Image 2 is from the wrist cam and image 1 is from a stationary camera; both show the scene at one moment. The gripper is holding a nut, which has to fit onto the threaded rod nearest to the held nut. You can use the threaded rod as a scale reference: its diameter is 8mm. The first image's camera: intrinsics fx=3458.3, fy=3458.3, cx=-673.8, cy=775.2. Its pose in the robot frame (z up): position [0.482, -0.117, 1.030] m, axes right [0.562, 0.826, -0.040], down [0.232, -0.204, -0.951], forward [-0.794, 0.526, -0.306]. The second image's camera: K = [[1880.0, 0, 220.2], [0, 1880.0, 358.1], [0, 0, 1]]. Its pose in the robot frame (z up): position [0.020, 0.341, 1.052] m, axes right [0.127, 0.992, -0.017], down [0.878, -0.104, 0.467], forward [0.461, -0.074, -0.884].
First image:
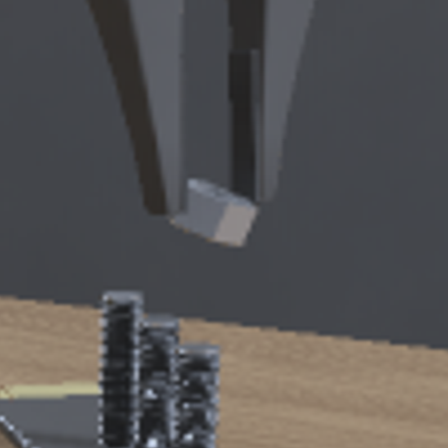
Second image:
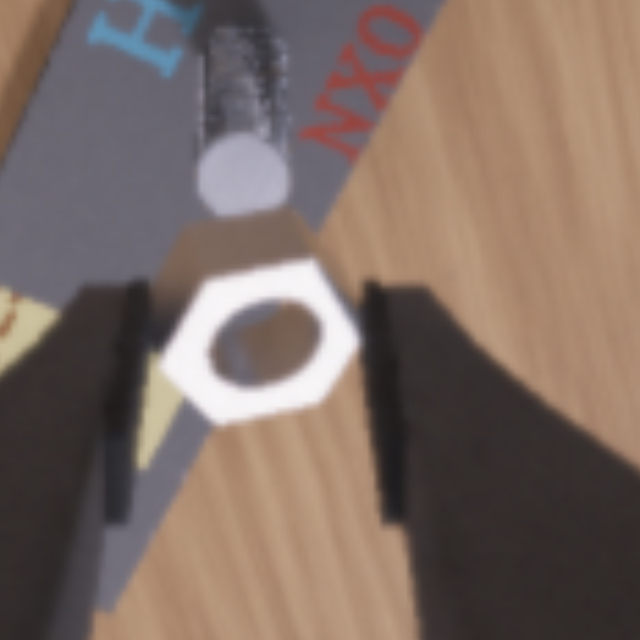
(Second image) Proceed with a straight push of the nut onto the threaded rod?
No. Swing the nut's rear end 16° to the left and 14° toward the viewer, pivoting on its leading end. Then push it straight on.
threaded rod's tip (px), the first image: [197, 346]
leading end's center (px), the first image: [201, 230]
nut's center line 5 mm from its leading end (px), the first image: [213, 202]
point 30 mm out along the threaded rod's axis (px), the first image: [204, 171]
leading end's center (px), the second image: [240, 282]
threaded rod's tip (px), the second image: [242, 178]
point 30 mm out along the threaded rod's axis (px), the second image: [239, 351]
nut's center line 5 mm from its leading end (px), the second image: [259, 327]
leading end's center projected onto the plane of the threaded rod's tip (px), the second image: [242, 175]
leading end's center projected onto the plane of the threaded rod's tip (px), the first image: [196, 346]
